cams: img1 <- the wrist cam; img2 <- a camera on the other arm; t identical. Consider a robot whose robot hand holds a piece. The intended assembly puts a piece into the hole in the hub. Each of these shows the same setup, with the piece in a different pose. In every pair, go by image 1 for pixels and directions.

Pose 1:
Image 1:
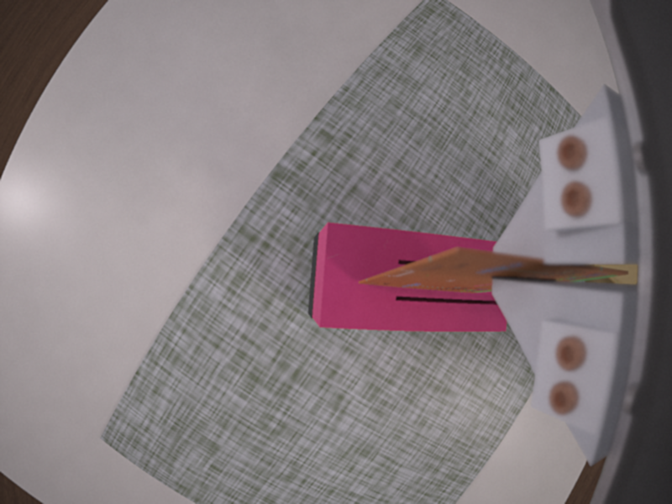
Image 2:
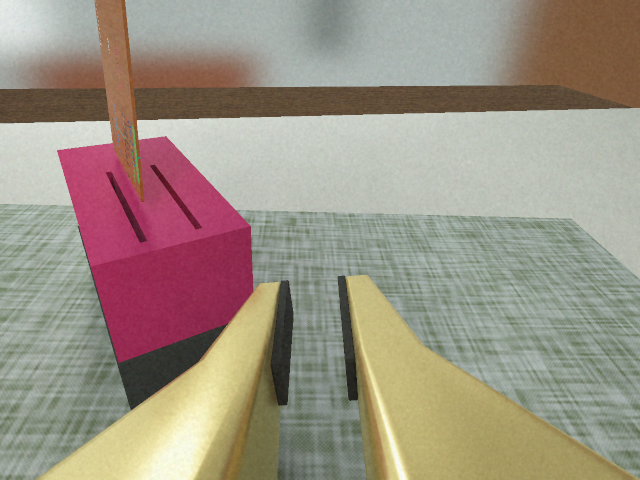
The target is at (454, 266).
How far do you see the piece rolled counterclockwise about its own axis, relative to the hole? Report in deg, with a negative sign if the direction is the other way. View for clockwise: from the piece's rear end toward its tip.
-1
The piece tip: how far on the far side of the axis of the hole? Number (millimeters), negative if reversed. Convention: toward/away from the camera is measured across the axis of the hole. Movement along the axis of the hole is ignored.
-18.9

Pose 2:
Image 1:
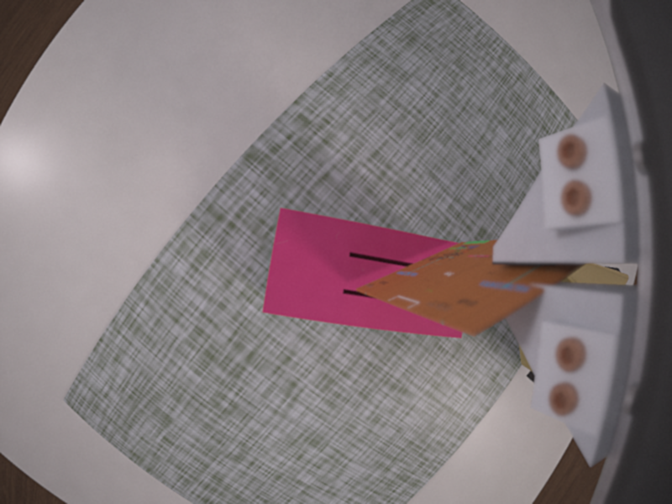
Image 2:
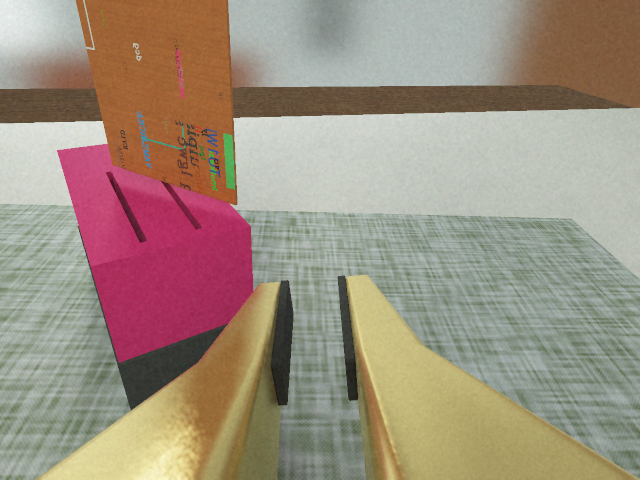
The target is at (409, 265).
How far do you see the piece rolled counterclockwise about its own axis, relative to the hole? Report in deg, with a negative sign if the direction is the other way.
31
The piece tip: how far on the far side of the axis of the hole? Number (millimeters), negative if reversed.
0.0

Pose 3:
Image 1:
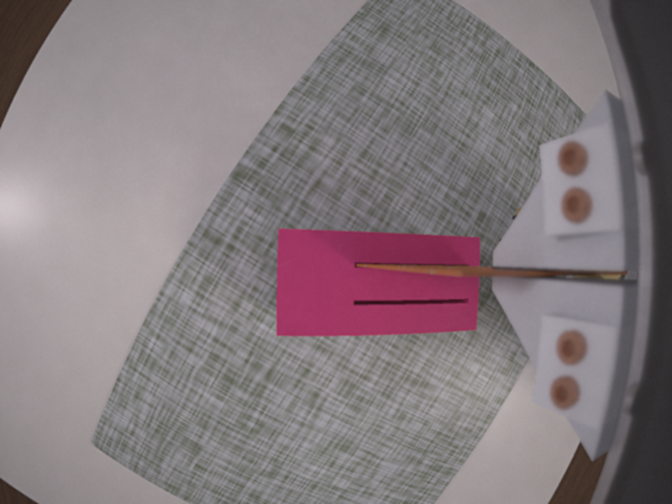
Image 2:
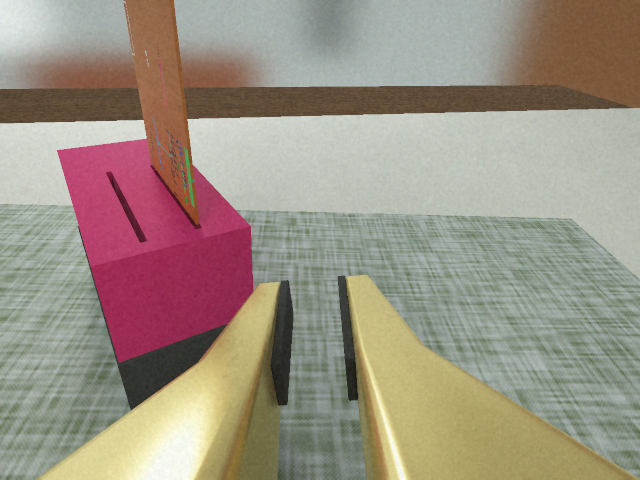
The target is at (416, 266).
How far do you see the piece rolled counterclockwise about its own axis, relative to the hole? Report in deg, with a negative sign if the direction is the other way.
0
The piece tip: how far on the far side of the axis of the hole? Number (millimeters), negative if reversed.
0.0
